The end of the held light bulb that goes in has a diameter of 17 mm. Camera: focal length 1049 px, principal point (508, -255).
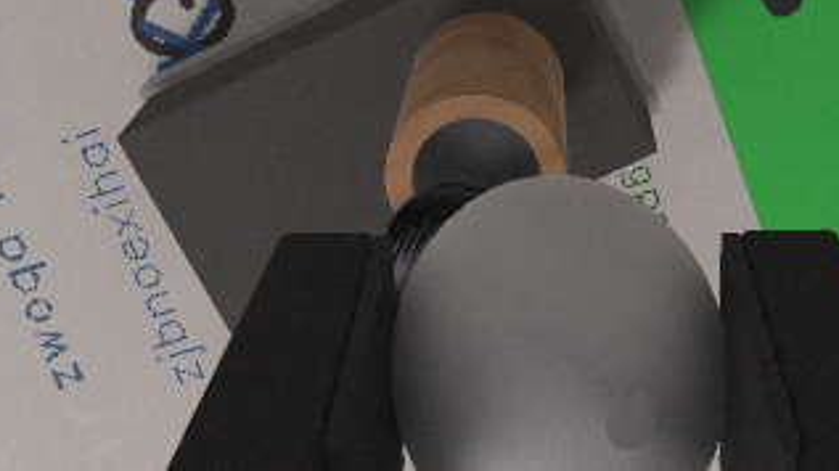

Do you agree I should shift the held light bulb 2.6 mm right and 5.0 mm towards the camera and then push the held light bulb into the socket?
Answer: No. That move goes the wrong way. Tilt the held light bulb's tail end 18° left and 23° away from the camera, pivoting on its leading end. Shift the held light bulb 2.6 mm right and 5.0 mm away from the camera. Then push it straight in.

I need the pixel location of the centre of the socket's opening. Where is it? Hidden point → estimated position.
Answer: (476, 179)

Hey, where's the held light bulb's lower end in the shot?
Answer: (446, 256)

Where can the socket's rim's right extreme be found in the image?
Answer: (540, 188)

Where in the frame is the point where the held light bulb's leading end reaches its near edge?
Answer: (447, 185)

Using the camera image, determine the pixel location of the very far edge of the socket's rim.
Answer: (468, 239)

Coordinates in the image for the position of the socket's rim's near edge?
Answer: (484, 118)

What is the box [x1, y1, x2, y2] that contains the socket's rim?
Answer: [411, 118, 541, 239]

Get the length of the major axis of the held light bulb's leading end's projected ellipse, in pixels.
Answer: 145

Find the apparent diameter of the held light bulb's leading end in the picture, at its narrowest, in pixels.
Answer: 124

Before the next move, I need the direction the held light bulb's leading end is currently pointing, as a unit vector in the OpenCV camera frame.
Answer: [-0.33, 0.21, 0.92]

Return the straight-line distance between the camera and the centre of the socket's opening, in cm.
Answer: 16.1 cm

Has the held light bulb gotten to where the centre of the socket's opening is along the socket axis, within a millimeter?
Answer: No

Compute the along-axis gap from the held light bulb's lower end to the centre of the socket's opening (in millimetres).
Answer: 25.9

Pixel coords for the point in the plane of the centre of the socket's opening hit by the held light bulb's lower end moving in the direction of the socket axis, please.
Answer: (462, 144)

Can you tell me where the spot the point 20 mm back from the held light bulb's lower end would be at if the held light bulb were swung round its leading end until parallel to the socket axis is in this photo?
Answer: (427, 380)
